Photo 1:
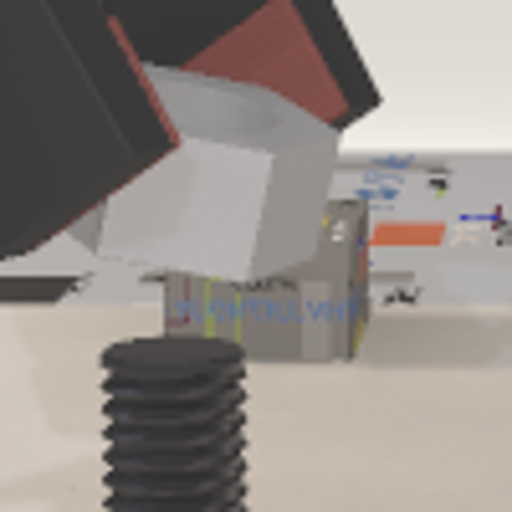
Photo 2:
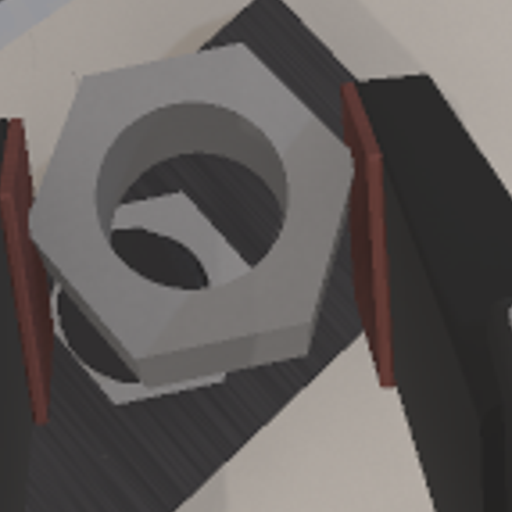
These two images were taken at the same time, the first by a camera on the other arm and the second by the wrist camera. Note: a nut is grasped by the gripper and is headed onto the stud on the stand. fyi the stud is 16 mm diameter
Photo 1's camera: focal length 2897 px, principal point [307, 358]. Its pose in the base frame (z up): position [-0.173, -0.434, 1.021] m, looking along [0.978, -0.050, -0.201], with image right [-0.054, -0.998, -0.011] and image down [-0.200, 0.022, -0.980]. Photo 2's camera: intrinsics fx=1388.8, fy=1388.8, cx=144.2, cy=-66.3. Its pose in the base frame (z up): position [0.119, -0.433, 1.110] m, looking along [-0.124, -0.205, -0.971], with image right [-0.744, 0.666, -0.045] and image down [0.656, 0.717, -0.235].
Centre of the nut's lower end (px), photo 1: [171, 232]
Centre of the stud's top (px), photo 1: [172, 348]
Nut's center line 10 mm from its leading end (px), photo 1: [190, 139]
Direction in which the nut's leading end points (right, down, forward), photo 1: [-0.21, 0.92, 0.32]
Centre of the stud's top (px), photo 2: [130, 304]
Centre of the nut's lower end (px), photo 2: [198, 236]
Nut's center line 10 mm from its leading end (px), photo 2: [193, 205]
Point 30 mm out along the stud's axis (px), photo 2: [111, 312]
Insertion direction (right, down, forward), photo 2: [0.05, 0.24, 0.97]
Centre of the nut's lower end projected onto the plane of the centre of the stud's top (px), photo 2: [199, 240]
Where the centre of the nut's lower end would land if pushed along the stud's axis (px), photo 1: [174, 367]

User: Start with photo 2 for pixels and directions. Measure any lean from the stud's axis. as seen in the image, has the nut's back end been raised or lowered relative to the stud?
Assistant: it's been raised.

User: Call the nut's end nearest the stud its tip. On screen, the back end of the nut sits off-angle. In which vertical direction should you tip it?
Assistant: Down

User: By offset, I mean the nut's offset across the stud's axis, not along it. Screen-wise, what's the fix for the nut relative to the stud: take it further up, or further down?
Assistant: Take it further down on the screen.

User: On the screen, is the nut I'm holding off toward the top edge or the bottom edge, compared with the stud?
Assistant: top
